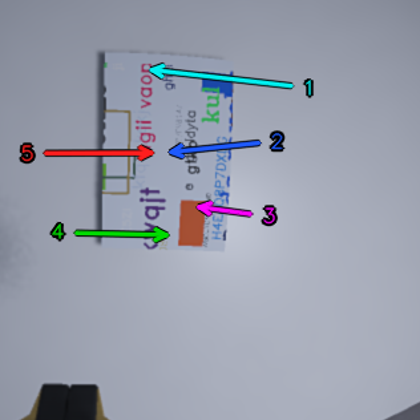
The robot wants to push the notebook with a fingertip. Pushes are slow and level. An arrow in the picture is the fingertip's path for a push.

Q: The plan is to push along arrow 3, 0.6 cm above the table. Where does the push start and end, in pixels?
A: From [250, 213] to [199, 207]

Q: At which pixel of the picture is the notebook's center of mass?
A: [167, 151]

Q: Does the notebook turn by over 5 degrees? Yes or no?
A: Yes
